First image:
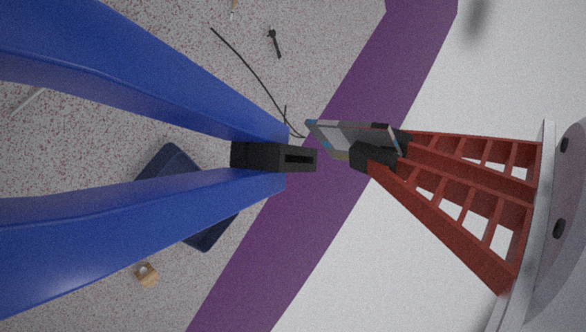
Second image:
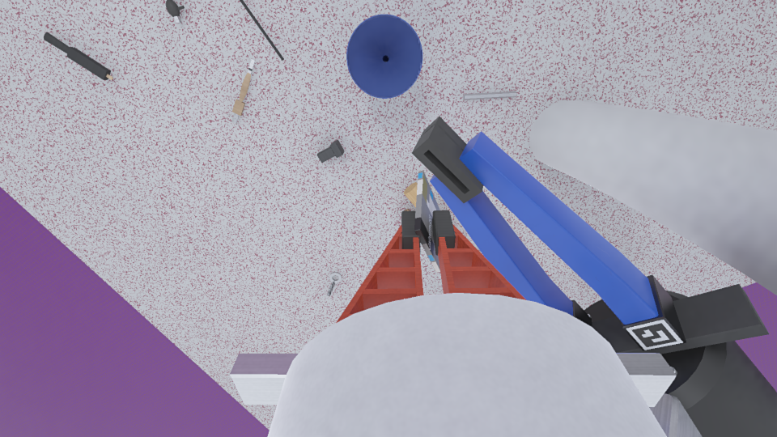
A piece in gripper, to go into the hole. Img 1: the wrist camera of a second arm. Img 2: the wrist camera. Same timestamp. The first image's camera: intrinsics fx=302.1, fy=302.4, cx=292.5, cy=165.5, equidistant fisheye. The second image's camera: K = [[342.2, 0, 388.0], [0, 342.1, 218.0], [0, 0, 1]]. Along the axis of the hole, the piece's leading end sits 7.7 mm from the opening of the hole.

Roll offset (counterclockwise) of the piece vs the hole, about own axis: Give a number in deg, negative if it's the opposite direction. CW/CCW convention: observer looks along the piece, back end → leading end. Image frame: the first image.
-28

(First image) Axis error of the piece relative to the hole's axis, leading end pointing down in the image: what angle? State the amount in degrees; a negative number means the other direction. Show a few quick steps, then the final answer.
Leading end at (319, 140)
30 mm back along its center line: (392, 147)
If it were straight, that would be at (398, 144)
The difference has a component of 4.6 px down in the image
At about 2.95 px/mm, that's 4.6 / 2.95 = 1.6 mm
Its back end leans asin(1.6 / 30) = 3° that way, so its leading end points up in the image
So: -3

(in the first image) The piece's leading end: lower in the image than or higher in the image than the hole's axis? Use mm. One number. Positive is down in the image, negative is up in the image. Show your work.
Leading end at (319, 140), hole at (300, 159)
Gap along the axis ≈ 7.7 mm
Pushed straight in, it lands at (301, 139)
Its miss has a component of 20.1 px up in the image
Scale that way ≈ 2.54 px/mm
Offset = 20.1 / 2.54 = 7.9 mm
So: -7.9

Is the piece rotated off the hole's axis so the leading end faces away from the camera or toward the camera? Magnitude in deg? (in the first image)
12° away

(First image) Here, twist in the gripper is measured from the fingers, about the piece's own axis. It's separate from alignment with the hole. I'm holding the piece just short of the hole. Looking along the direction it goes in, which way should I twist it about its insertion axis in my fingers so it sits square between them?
Clockwise
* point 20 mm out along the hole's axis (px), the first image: (349, 163)
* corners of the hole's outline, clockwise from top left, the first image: (285, 153), (313, 156), (313, 163), (284, 162)
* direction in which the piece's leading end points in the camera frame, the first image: [-0.75, -0.13, 0.64]
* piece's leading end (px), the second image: (430, 192)
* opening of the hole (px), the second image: (447, 172)
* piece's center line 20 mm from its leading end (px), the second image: (429, 227)
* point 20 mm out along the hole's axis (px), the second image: (437, 200)
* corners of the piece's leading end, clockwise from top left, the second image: (418, 171), (423, 169), (441, 212), (436, 213)
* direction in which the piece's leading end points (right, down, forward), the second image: [0.10, -0.71, 0.70]
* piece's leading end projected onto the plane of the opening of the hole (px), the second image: (434, 182)
